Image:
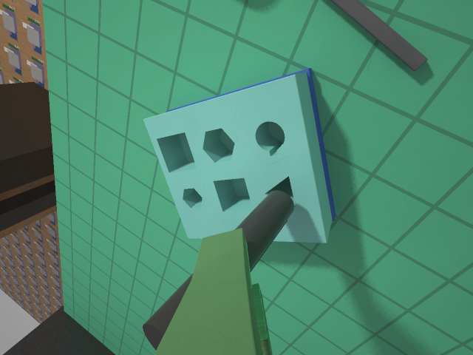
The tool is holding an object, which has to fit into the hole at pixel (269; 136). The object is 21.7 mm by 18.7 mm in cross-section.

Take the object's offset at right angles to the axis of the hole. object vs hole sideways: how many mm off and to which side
13 mm, right
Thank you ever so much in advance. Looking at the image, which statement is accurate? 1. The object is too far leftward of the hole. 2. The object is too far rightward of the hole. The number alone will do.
2
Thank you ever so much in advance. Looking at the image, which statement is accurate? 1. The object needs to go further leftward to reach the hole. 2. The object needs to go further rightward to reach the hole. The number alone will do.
1
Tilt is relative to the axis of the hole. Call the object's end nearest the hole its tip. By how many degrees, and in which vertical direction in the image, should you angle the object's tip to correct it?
3° down
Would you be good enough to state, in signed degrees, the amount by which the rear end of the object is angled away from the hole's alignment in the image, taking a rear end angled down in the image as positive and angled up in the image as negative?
+3°
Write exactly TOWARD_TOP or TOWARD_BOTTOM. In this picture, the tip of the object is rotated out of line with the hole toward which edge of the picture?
TOWARD_TOP
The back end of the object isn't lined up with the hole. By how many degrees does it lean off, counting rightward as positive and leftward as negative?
-7°
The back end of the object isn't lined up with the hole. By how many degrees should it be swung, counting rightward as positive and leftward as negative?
+7°
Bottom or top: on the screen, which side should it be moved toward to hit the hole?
top
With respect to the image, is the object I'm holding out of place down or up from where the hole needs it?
down
